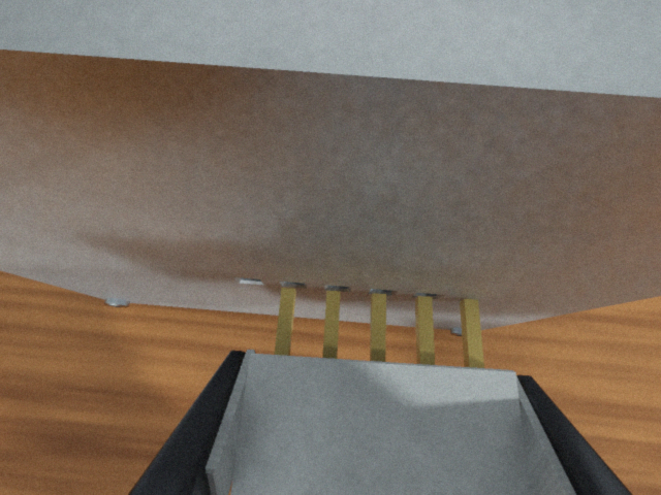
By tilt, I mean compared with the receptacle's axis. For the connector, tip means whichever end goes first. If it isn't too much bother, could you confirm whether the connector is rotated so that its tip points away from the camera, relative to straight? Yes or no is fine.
Yes

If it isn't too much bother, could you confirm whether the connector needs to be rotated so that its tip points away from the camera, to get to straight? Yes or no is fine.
No

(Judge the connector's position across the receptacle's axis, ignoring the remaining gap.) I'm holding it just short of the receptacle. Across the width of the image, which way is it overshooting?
To the right.

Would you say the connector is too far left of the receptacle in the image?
No

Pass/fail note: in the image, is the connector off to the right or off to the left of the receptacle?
Off to the right
